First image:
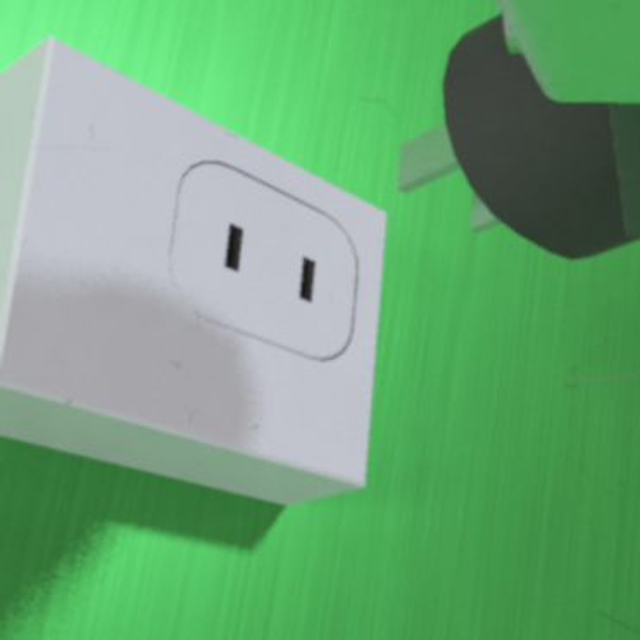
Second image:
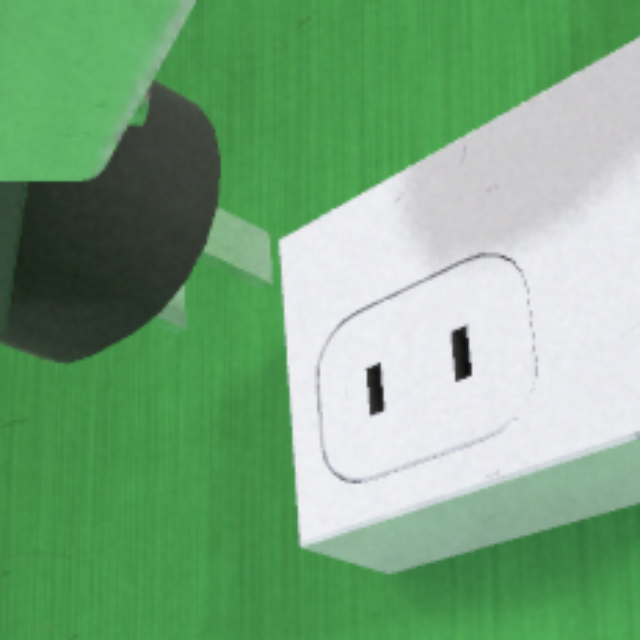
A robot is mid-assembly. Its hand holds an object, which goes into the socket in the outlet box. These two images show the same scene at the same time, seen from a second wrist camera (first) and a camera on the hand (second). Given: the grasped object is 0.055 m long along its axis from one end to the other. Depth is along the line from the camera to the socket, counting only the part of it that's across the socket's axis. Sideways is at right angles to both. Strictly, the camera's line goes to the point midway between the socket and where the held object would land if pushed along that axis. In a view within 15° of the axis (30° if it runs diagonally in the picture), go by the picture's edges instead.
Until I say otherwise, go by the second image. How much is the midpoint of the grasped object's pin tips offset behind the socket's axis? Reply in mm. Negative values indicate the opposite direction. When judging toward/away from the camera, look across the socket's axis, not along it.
0.2

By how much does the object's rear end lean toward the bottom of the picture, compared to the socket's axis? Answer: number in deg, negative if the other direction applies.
0

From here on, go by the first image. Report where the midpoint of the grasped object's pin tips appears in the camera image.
(438, 191)

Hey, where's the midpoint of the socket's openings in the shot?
(271, 264)

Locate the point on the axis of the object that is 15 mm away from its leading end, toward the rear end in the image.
(519, 155)

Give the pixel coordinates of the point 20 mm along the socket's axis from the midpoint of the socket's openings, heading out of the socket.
(356, 226)

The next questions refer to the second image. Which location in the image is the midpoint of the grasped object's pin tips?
(223, 286)

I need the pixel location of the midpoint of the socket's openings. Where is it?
(417, 372)

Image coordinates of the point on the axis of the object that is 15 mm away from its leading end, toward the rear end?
(130, 243)

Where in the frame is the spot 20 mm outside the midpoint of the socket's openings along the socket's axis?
(319, 327)

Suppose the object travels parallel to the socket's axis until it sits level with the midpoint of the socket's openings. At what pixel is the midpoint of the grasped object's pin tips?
(414, 373)

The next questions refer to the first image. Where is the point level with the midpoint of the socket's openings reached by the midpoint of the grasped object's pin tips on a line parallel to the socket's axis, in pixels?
(273, 264)

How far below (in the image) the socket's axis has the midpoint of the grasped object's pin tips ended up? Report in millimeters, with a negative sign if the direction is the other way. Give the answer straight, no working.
0.2

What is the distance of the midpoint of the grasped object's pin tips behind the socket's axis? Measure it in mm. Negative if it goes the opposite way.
0.2
